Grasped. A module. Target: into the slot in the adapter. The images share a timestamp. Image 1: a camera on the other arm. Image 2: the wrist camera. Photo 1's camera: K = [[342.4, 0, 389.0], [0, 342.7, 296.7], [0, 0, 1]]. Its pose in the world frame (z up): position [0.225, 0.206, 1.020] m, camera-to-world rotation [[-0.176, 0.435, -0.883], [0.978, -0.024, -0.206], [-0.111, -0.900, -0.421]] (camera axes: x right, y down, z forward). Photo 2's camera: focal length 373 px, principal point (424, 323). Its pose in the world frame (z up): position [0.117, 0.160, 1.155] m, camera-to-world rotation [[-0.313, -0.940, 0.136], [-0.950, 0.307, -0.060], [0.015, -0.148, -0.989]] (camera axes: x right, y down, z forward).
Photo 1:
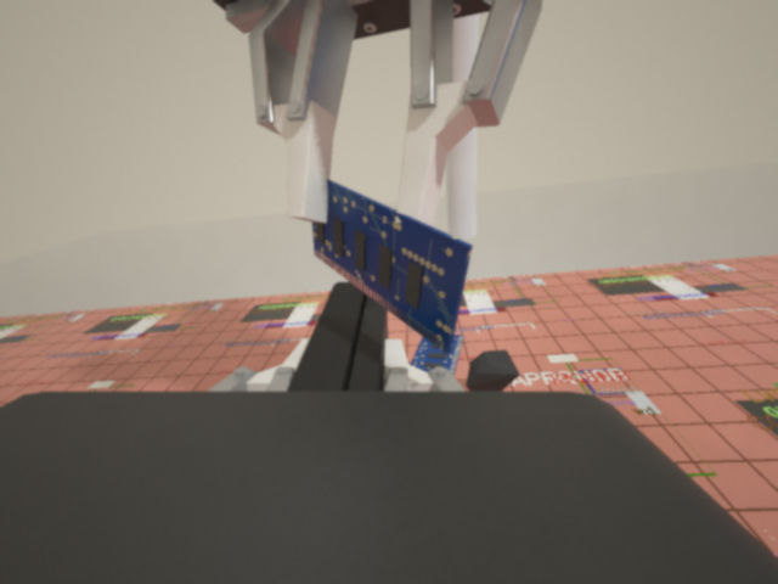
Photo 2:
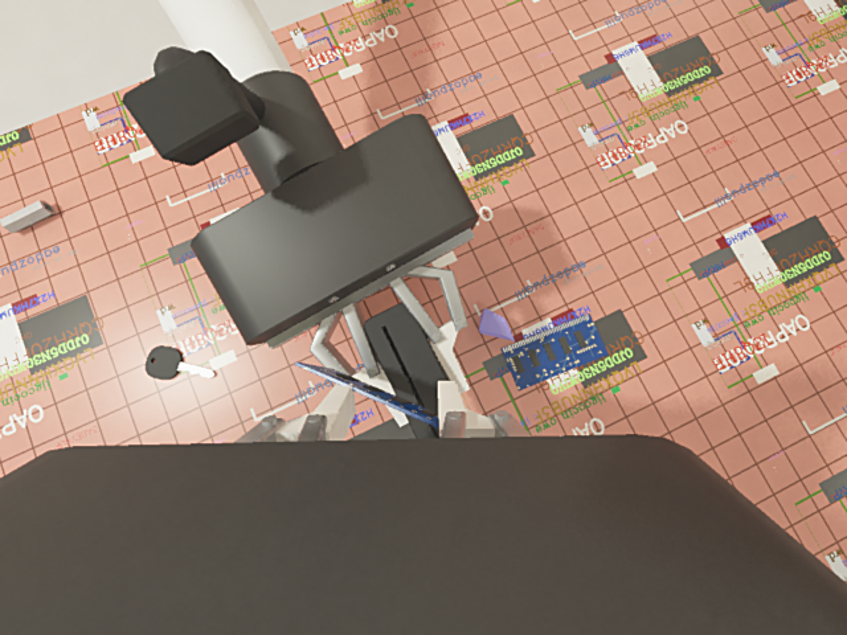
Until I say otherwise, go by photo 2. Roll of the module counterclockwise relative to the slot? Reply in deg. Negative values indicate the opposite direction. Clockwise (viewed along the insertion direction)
+42
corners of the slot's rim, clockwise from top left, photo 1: (364, 291), (368, 291), (345, 401), (338, 400)
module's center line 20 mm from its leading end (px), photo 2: (389, 399)
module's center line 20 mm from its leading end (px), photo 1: (370, 247)
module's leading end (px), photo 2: (401, 399)
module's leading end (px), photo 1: (369, 295)
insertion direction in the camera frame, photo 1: [0.01, 0.90, 0.44]
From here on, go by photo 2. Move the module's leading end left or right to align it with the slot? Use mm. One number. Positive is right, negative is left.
+5.2
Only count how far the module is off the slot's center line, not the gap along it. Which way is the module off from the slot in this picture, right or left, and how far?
Left, 5.2 mm
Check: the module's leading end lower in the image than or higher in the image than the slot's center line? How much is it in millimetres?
2.0 mm lower
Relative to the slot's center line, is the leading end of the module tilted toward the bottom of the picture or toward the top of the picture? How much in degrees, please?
5° down
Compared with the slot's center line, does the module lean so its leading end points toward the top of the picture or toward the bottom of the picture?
down
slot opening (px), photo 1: (357, 332)
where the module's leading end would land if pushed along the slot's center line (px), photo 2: (406, 396)
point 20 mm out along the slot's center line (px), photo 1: (354, 287)
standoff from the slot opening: 16.8 mm
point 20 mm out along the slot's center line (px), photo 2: (411, 396)
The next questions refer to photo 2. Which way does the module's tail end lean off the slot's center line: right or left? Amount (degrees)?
7° left
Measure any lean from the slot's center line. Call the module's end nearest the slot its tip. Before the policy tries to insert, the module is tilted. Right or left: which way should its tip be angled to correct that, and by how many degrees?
Left, 7 degrees
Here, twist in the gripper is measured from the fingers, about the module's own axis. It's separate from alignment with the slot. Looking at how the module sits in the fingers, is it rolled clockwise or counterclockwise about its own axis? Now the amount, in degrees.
24° clockwise
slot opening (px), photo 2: (415, 393)
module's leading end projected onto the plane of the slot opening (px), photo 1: (370, 333)
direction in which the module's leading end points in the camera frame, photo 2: [0.20, 0.20, 0.96]
